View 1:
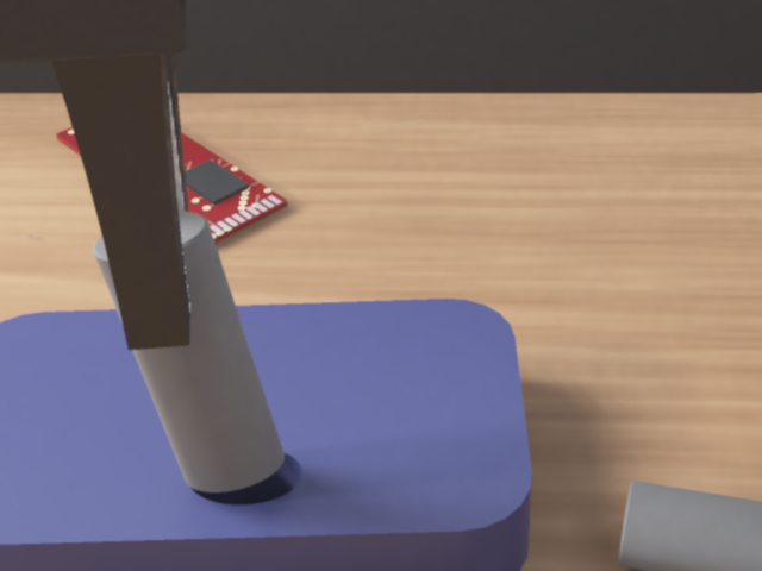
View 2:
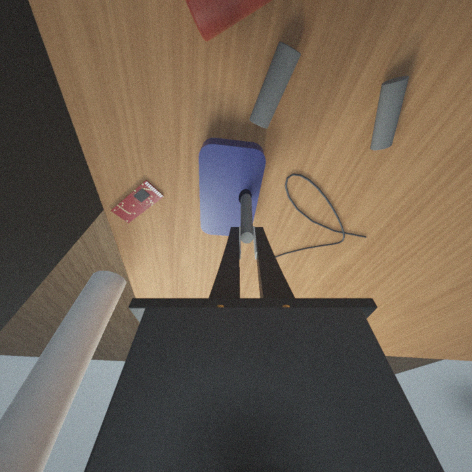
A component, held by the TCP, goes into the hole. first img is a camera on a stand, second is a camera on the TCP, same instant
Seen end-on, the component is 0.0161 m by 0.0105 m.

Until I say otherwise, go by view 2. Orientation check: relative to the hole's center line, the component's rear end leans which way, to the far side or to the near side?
far side
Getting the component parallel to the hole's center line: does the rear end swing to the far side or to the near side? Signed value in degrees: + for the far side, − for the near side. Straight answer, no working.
-8.0
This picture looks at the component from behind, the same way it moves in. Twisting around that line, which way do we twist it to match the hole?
Clockwise.
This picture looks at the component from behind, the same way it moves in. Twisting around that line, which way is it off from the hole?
Counterclockwise.
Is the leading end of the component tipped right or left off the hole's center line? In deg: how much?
1.2 degrees right
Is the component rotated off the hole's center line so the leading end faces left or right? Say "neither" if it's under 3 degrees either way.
neither
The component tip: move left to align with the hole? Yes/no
yes
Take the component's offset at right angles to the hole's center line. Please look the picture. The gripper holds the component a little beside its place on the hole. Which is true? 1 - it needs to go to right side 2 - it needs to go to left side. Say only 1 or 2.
2
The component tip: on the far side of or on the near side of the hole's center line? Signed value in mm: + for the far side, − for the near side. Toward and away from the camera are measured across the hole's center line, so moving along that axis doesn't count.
1
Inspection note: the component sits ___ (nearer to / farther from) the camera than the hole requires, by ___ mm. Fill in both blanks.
Farther from, 1 mm
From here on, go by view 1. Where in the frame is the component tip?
x=235, y=467
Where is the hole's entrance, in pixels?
x=245, y=475
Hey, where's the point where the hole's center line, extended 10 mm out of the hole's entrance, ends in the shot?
x=238, y=430
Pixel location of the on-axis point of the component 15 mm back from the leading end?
x=210, y=398
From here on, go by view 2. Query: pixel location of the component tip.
x=246, y=200
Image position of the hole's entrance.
x=245, y=197
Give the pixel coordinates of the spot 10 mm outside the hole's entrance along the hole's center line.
x=245, y=203
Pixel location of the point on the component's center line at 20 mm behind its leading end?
x=246, y=215
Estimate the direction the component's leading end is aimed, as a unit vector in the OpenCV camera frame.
[0.01, -0.79, 0.62]
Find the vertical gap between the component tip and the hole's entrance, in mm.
3
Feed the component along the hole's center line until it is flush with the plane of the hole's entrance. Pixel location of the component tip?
x=245, y=198
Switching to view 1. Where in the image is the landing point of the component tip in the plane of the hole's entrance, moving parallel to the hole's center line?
x=237, y=480
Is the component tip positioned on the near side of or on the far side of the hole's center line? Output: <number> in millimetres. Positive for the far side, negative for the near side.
-1
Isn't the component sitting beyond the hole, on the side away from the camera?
No
